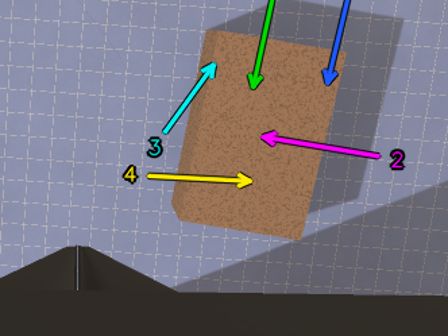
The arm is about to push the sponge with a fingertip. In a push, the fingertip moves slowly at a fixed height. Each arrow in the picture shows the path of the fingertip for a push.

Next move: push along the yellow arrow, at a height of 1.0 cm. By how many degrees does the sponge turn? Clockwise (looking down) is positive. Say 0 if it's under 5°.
-36
